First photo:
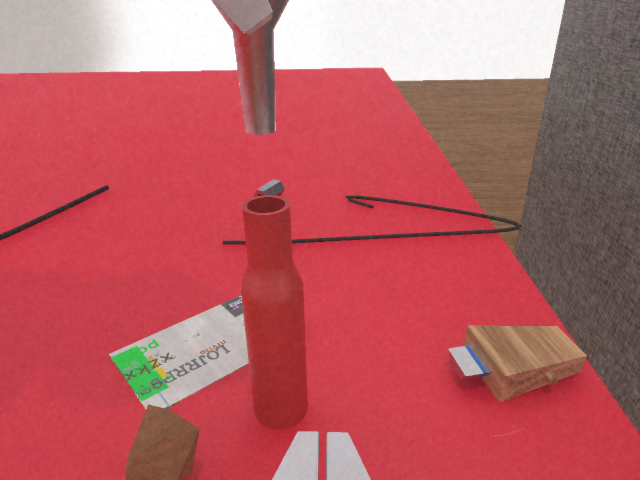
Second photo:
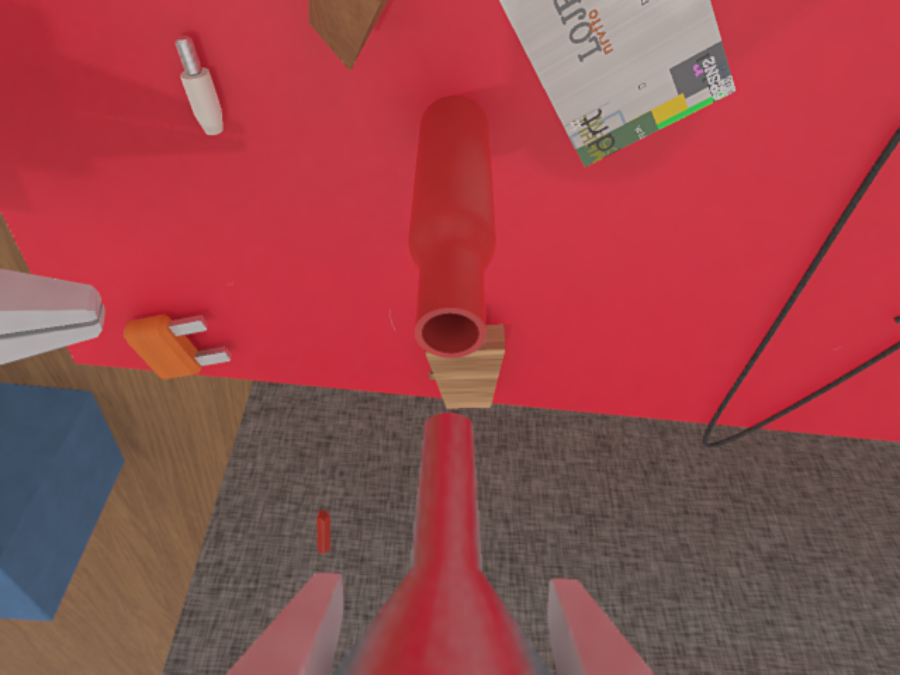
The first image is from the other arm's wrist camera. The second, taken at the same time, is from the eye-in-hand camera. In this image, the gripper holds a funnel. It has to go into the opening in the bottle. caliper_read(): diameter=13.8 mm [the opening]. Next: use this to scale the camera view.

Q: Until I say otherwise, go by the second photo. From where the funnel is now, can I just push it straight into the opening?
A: Yes. It's lined up and straight, so push it straight in.
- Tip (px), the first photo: (260, 130)
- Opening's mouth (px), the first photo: (266, 204)
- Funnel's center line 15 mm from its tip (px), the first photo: (257, 84)
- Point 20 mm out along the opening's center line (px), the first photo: (262, 151)
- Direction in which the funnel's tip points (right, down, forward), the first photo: [0.01, 0.88, 0.48]
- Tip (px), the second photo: (448, 427)
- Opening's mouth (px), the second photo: (450, 334)
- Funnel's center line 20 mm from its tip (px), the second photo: (447, 516)
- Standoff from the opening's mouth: 27 mm
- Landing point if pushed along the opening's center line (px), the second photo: (450, 334)
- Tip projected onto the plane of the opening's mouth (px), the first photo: (266, 204)
